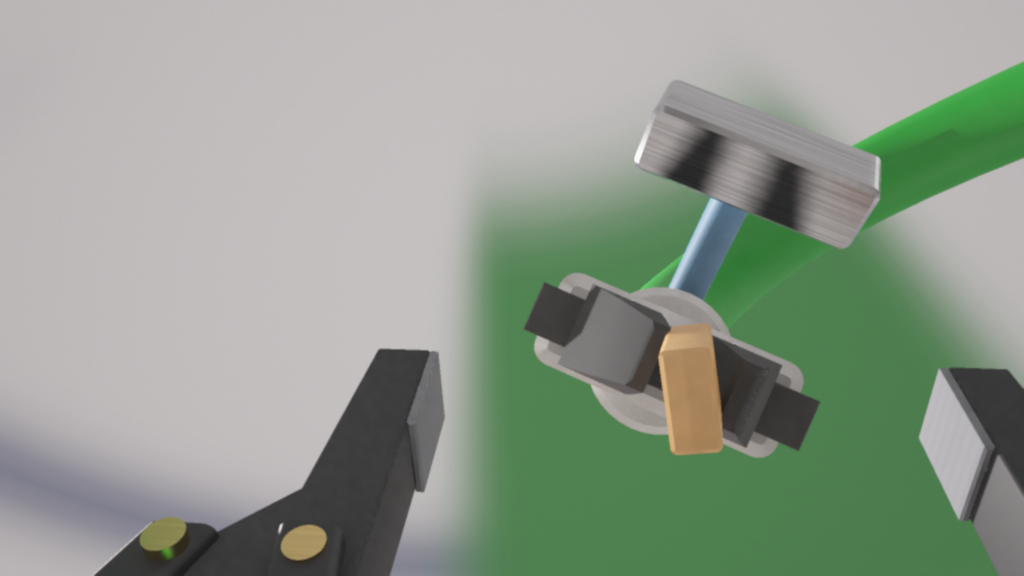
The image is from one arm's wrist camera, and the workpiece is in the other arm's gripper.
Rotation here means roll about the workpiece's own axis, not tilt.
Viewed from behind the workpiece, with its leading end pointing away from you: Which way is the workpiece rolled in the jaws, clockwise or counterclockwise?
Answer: Clockwise

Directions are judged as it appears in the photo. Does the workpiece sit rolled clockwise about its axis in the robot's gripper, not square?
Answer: No

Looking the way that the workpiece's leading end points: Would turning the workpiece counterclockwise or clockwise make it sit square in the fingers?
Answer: Counterclockwise

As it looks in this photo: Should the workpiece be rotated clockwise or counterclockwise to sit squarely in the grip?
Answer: Clockwise
